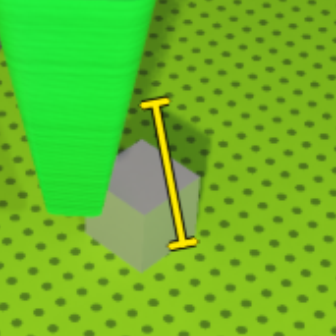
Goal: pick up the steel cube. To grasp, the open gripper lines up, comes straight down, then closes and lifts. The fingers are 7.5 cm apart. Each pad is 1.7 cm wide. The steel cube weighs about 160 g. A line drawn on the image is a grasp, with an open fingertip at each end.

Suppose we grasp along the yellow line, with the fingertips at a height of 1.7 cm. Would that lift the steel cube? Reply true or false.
false
